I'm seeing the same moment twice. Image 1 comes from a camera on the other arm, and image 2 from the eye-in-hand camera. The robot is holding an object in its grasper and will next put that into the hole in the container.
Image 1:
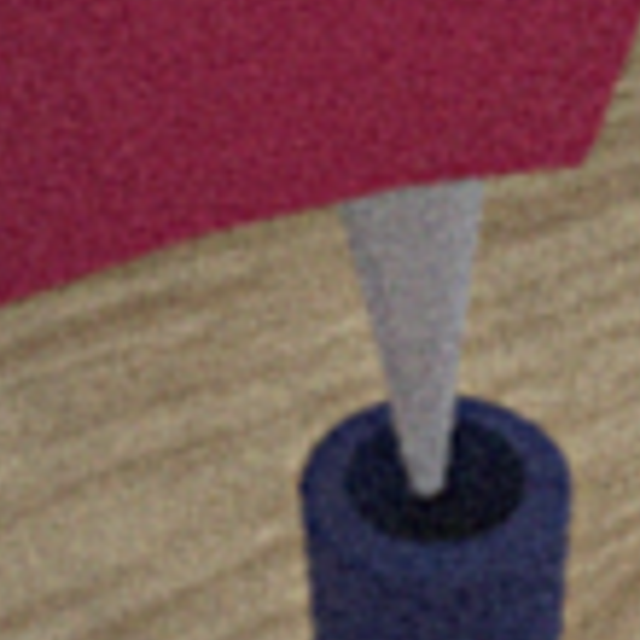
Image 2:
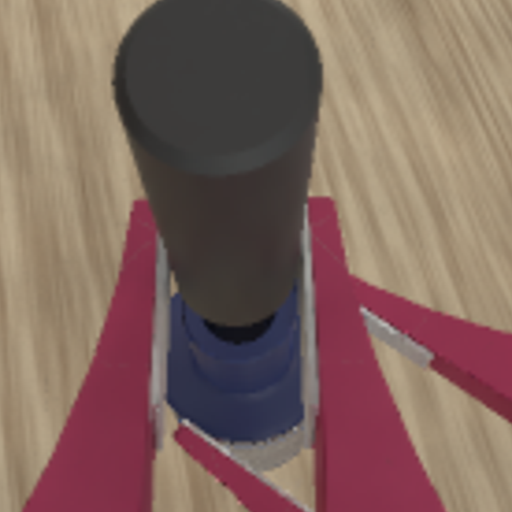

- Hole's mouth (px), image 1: (435, 478)
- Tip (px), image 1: (426, 482)
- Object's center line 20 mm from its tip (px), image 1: (409, 199)
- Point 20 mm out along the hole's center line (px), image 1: (430, 188)
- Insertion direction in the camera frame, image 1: [0.07, 0.62, 0.78]
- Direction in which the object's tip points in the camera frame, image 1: [0.10, 0.60, 0.79]
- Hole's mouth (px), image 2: (238, 306)
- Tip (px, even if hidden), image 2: (239, 311)
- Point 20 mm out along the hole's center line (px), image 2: (233, 267)
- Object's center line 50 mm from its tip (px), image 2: (229, 205)
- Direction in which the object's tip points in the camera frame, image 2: [0.13, 0.32, 0.94]
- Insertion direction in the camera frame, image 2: [0.14, 0.35, 0.93]
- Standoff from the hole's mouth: 0.2 mm
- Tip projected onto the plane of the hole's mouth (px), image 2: (239, 311)
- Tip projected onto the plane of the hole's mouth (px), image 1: (426, 484)
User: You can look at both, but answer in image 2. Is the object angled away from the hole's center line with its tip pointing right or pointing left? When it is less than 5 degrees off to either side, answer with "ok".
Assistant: ok
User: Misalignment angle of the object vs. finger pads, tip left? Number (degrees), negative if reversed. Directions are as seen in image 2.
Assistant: -1.2
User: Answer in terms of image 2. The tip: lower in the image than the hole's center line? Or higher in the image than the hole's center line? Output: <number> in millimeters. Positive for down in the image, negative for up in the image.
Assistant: 0.7
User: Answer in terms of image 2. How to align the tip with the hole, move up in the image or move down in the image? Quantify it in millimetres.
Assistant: Up, 0.7 mm
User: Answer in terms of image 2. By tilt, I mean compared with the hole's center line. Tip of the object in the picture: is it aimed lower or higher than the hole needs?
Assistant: higher
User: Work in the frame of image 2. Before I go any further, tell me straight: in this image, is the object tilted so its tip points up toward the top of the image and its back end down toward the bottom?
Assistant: Yes
